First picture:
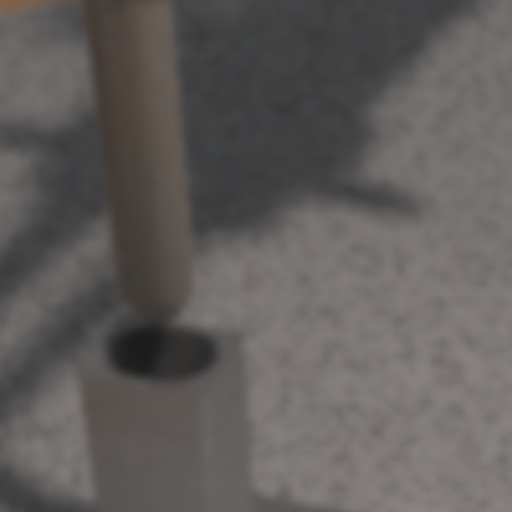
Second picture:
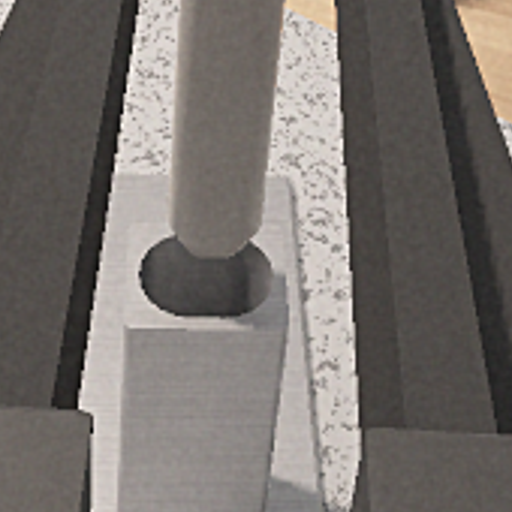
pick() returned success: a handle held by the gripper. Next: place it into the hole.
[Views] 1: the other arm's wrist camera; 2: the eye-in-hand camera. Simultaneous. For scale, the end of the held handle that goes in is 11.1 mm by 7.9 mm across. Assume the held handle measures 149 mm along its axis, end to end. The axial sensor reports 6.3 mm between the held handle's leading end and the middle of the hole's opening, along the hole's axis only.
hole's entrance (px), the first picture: [161, 352]
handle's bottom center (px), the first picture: [158, 311]
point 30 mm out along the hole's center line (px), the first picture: [142, 160]
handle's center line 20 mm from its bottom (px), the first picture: [145, 183]
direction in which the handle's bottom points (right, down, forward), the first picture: [0.03, 0.83, 0.56]
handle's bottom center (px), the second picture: [212, 242]
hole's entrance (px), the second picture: [206, 274]
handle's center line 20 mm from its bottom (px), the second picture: [223, 109]
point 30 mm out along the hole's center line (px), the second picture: [222, 78]
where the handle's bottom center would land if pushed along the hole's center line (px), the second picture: [209, 279]
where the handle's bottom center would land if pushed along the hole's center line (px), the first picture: [161, 349]

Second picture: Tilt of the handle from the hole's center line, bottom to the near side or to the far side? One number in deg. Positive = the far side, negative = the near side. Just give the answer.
0

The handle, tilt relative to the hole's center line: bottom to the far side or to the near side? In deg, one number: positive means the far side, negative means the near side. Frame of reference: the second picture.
0

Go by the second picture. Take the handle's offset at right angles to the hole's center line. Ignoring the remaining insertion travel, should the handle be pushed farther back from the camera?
Yes.

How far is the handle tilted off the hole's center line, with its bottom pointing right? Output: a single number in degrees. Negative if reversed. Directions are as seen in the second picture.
0

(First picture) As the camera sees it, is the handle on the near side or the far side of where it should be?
the far side

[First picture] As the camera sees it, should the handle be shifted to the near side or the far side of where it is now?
the near side
